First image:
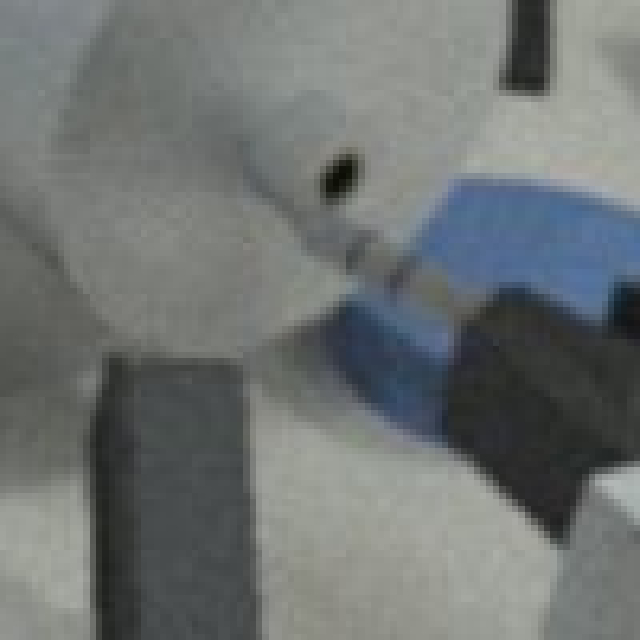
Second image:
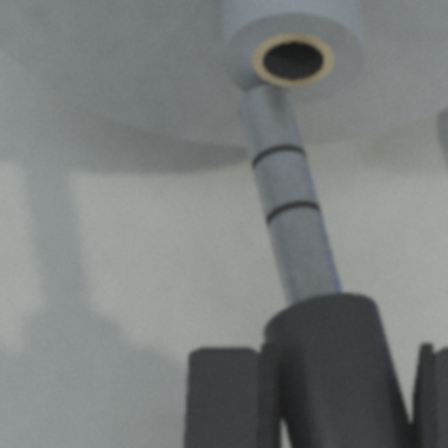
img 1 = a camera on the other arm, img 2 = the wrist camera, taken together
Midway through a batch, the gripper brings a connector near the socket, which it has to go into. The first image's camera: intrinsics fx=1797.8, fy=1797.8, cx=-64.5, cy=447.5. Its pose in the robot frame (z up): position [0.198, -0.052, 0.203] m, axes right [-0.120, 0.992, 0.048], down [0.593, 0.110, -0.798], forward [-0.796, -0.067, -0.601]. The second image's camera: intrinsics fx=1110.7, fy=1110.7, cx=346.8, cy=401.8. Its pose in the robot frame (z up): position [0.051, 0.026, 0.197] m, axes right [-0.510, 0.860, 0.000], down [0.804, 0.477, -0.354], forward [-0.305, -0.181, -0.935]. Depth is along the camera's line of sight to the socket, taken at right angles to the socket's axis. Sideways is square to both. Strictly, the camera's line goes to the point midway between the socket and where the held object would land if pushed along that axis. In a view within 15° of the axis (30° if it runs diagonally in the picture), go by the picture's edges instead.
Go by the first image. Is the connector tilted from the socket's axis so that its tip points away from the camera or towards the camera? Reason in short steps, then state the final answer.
Tip at [310, 225]
20 mm back along its center line: [429, 292]
If it were straight, that would be at [406, 301]
The difference has a component of 14.4 px away from the camera
At about 4.97 px/mm, that's 14.4 / 4.97 = 2.9 mm
Its rear end leans asin(2.9 / 20) = 8° that way, so its tip points towards the camera
Final answer: towards
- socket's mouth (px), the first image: [339, 179]
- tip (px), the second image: [262, 97]
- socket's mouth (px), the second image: [293, 61]
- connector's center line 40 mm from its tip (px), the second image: [342, 405]
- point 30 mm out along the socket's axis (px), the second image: [302, 300]
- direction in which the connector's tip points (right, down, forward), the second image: [-0.24, -0.91, 0.35]
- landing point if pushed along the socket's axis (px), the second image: [262, 93]
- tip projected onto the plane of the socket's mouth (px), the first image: [307, 223]

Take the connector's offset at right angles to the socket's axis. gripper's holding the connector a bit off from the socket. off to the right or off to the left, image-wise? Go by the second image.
to the left

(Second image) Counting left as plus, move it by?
-3.7 mm
